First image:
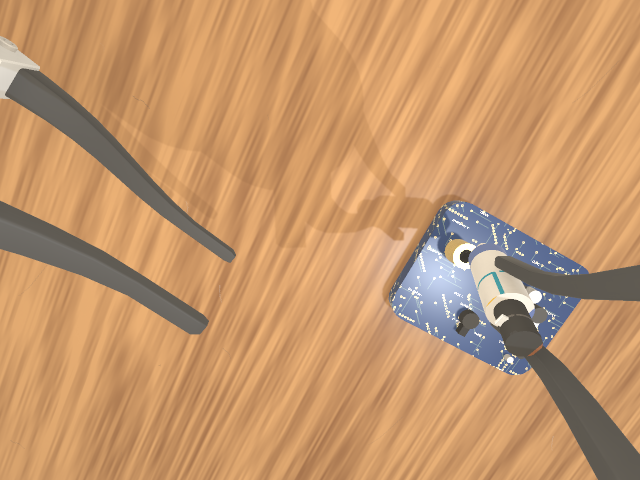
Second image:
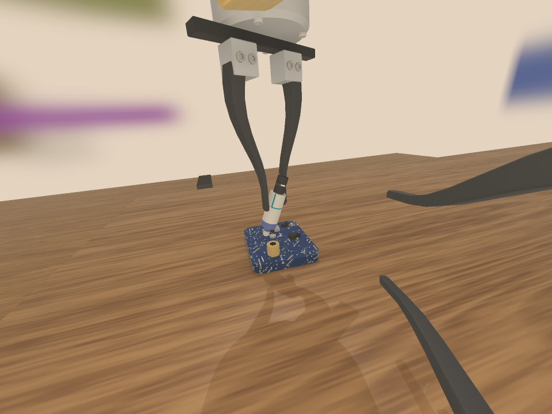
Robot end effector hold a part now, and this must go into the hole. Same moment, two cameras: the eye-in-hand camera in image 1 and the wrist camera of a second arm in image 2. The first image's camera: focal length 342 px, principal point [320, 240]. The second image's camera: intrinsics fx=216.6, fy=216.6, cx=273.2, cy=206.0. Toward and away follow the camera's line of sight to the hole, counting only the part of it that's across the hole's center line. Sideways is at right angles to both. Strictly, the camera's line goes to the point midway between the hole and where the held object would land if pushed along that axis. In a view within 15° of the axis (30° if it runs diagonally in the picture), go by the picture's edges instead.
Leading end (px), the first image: [482, 247]
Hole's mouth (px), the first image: [466, 256]
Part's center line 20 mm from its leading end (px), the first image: [495, 277]
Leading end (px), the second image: [265, 235]
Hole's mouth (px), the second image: [272, 243]
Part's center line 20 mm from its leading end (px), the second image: [272, 212]
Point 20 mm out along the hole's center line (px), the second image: [271, 222]
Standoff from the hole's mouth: 10.0 mm
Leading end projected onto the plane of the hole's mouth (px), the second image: [266, 245]
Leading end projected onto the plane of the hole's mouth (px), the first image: [470, 242]
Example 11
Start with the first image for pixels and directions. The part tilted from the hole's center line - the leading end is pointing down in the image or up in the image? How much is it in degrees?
Up, 20 degrees
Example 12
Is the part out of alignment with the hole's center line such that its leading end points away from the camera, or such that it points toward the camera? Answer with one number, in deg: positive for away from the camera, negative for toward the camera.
4
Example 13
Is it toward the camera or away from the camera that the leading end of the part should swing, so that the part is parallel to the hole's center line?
Toward
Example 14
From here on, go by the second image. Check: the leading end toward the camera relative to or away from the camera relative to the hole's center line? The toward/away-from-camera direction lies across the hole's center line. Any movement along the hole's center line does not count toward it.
Toward
